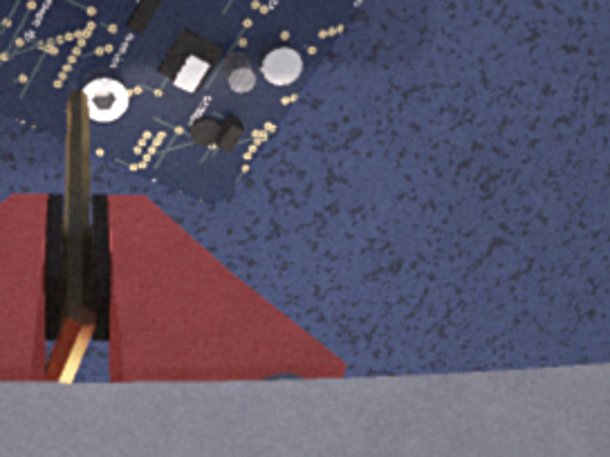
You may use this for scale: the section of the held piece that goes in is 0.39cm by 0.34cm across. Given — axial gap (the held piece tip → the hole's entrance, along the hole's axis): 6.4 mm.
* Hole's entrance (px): (104,100)
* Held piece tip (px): (78,98)
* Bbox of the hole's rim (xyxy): [92, 89, 116, 110]
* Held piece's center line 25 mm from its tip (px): (77,166)
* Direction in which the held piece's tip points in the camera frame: [-0.01, -0.51, 0.86]
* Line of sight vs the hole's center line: 26°
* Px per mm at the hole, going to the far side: 4.8
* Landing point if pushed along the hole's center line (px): (77,83)
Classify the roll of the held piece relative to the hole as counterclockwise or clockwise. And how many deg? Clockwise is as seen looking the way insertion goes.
Unclear from this view: probably between 13° clockwise and 15° counterclockwise. I'd look again from closer, or from another side.
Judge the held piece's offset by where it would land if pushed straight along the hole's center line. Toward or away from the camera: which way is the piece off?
Toward the camera
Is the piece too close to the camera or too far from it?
Too close
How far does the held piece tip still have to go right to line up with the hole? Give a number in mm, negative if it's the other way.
4.7
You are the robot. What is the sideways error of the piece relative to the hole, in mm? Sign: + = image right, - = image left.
-4.7 mm
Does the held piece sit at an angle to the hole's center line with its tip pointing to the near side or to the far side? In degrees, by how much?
1° to the far side
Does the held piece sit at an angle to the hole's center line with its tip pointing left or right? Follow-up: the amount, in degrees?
1° right
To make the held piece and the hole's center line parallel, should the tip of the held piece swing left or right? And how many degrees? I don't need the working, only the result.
1° left
